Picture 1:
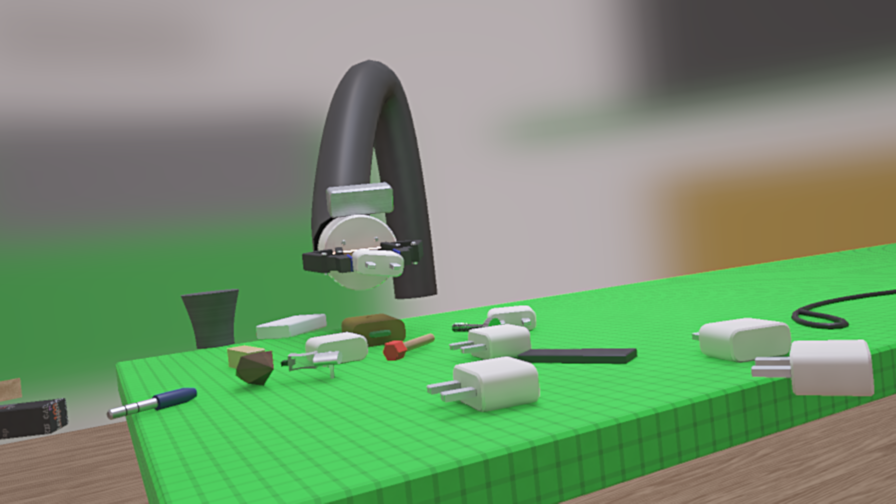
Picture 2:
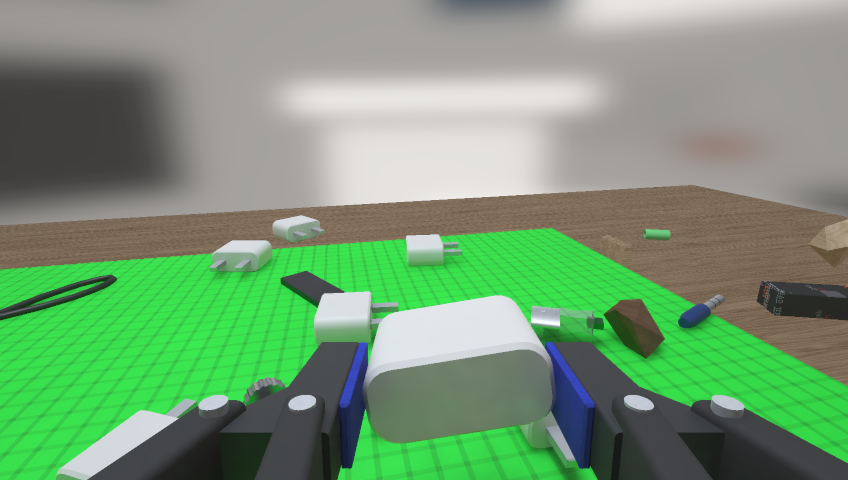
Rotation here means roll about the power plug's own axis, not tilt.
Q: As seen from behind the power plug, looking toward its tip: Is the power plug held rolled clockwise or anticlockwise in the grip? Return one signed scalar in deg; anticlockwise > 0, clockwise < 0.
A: +10
